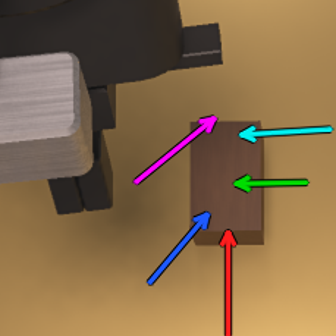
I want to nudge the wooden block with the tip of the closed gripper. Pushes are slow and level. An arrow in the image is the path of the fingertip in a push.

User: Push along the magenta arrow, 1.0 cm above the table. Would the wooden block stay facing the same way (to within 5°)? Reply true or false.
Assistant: false
